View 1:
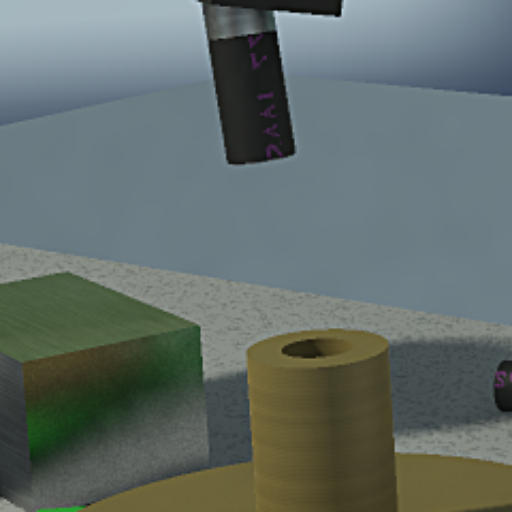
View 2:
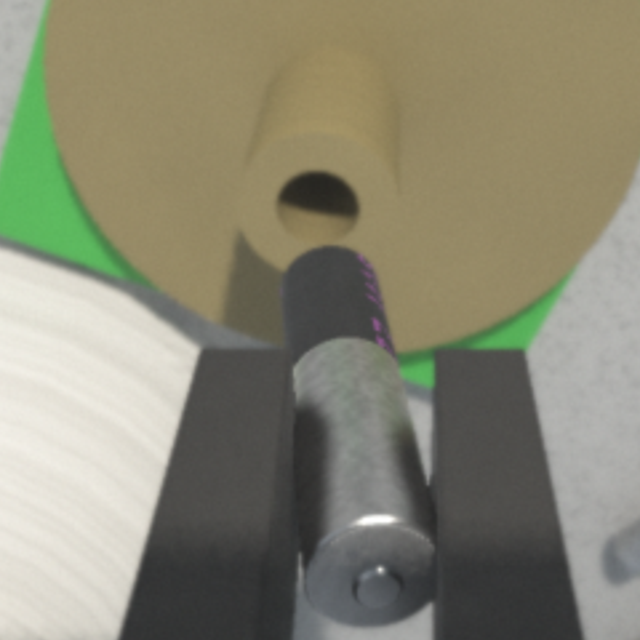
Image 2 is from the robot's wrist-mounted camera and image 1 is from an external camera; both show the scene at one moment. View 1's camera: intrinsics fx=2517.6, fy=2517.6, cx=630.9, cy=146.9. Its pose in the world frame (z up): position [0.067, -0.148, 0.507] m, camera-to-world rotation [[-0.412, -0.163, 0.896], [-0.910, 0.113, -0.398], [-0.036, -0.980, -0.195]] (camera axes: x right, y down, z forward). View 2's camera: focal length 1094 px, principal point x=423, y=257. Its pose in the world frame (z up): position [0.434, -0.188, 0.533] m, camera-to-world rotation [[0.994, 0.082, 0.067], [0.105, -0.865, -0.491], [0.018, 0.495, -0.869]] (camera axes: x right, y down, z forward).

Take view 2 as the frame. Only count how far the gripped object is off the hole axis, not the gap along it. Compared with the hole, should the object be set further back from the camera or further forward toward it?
Further back

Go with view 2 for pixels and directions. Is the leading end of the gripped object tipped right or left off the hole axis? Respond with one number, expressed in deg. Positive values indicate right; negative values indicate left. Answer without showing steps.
-7

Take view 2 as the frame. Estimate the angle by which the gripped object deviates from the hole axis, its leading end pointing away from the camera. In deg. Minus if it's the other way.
4
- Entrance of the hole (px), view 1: x=317, y=348
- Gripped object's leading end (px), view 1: x=262, y=159
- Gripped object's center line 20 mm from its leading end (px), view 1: x=241, y=29
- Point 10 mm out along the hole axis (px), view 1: x=313, y=285
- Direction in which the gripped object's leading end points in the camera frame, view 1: [0.14, 0.98, 0.10]
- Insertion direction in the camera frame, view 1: [0.04, 0.98, 0.20]
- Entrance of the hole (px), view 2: x=317, y=208
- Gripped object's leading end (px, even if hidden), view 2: x=329, y=287
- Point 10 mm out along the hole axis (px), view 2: x=312, y=244
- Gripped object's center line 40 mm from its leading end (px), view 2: x=370, y=540
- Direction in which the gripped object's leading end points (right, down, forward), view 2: [-0.15, -0.45, 0.88]
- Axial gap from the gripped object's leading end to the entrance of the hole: 29.8 mm
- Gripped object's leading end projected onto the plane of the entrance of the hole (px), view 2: x=342, y=169
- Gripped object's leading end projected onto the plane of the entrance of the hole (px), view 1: x=274, y=349

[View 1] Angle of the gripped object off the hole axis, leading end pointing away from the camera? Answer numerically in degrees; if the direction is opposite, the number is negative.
-6

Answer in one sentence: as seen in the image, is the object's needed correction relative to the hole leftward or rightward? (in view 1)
Its needed correction is rightward.

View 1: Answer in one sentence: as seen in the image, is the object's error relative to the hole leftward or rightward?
Its error is leftward.

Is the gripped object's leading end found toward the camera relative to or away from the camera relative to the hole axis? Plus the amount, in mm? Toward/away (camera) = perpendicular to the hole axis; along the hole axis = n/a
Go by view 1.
Away, 1.1 mm

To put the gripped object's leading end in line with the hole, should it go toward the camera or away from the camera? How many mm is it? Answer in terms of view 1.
Toward, 1.1 mm
